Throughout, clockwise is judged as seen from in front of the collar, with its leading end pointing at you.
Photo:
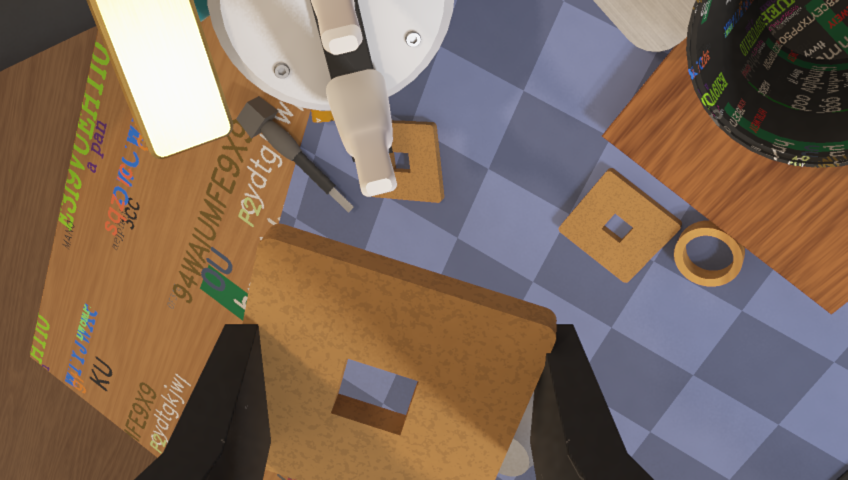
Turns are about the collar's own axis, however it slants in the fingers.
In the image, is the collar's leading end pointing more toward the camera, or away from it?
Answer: away
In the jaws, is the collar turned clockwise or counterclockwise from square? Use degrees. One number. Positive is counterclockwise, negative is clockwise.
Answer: 15
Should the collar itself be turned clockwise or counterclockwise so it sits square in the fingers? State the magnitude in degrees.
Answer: clockwise, 15 degrees
